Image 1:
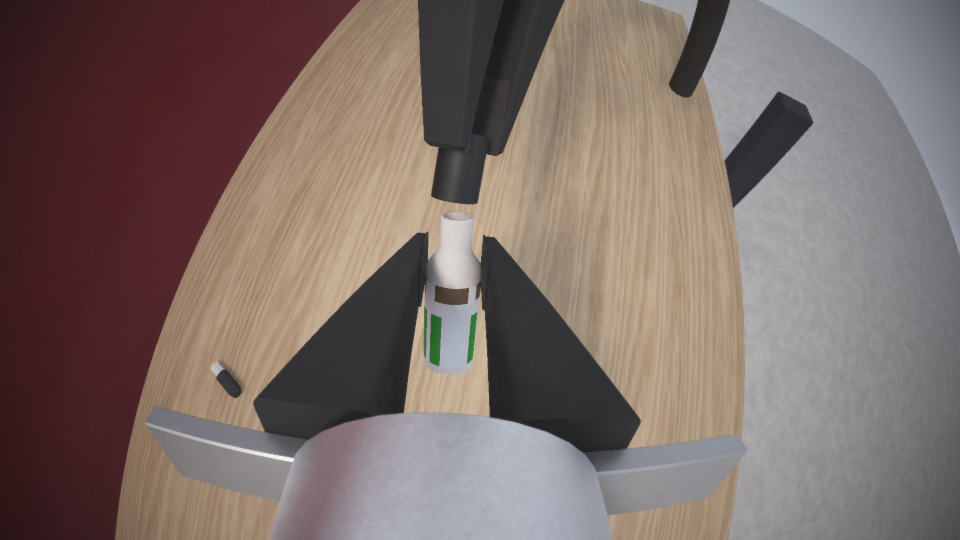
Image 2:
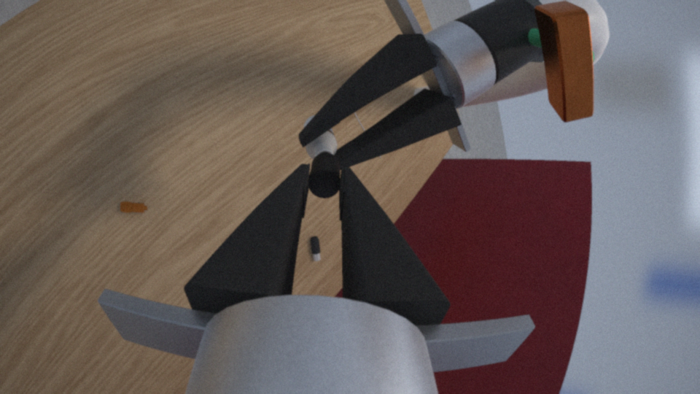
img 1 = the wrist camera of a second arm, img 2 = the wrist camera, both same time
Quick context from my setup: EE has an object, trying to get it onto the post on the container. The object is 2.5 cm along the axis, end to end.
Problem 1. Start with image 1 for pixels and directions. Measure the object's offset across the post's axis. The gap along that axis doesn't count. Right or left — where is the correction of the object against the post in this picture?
Right

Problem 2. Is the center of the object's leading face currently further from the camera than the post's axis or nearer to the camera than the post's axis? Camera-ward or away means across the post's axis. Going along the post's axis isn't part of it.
Further

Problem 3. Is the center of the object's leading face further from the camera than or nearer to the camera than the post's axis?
Further

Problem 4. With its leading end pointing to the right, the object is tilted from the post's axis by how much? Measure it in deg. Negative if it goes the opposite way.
-5

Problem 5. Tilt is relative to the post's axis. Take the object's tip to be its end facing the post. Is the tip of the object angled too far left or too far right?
Too far left

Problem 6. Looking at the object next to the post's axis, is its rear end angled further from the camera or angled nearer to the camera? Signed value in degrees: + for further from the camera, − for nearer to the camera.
6

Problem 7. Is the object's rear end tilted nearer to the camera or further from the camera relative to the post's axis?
Further
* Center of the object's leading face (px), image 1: [454, 199]
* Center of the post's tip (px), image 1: [457, 216]
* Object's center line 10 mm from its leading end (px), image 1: [458, 173]
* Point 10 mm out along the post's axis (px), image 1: [459, 190]
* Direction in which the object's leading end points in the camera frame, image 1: [-0.17, 0.94, 0.30]
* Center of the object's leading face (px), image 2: [325, 165]
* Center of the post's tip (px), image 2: [324, 158]
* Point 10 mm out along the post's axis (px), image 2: [326, 165]
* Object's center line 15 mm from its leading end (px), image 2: [324, 176]
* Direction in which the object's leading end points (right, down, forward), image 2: [-0.04, -0.51, 0.86]
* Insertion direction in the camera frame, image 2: [-0.18, -0.52, 0.84]
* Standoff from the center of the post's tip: 6 mm
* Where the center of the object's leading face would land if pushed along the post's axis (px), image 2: [324, 161]
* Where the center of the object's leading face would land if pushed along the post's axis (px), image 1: [453, 214]

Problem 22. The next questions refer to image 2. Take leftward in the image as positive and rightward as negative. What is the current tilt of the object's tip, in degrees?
-8°

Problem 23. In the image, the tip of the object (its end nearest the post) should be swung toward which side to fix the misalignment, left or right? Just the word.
left
